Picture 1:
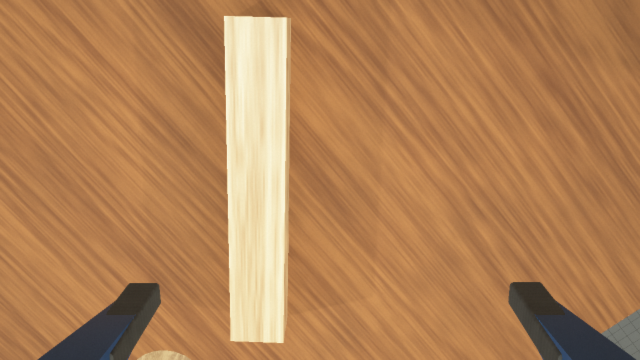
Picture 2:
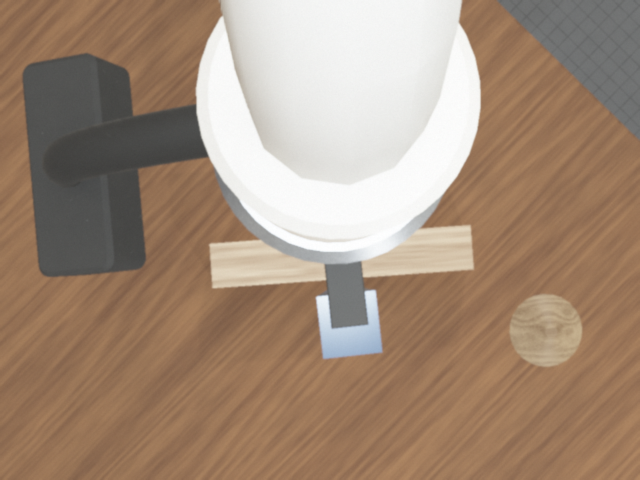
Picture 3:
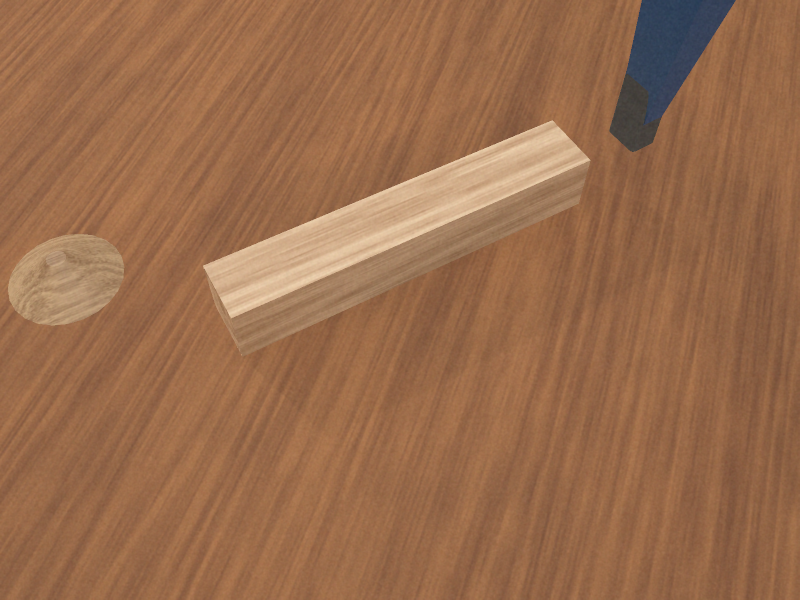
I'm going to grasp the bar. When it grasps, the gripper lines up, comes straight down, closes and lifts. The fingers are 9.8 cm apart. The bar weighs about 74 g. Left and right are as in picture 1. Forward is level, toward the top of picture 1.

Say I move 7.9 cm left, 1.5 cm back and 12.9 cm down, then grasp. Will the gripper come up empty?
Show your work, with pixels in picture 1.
Open fingertips: (86, 199) and (274, 198)
Their height above the table: 1.0 cm
Way in: a finger hits the bar at (284, 215).
Answer: Yes.

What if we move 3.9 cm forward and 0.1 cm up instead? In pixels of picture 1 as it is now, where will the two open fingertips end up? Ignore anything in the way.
(148, 161) and (523, 158)

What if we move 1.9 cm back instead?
(165, 352) and (502, 352)

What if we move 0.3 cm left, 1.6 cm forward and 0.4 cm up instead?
(139, 244) and (505, 243)

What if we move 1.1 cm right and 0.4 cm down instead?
(203, 287) and (544, 287)

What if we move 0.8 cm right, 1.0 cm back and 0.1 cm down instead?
(192, 322) and (531, 322)

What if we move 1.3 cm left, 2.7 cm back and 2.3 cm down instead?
(147, 334) and (439, 334)
